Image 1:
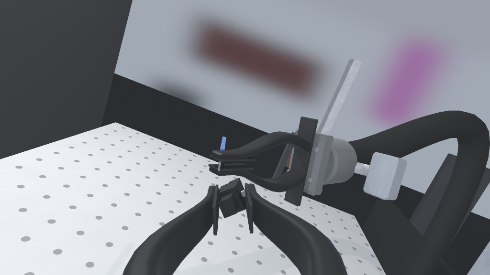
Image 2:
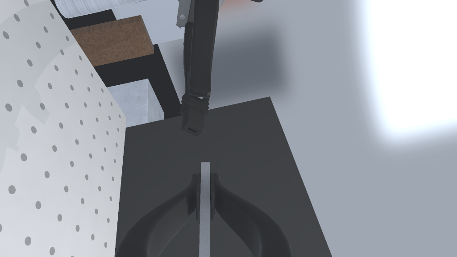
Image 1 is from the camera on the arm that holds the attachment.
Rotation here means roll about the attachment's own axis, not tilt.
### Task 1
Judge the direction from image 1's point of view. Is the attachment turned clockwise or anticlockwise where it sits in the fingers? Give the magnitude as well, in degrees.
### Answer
21° anticlockwise

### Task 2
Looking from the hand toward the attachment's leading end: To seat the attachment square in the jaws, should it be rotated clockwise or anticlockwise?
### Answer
clockwise
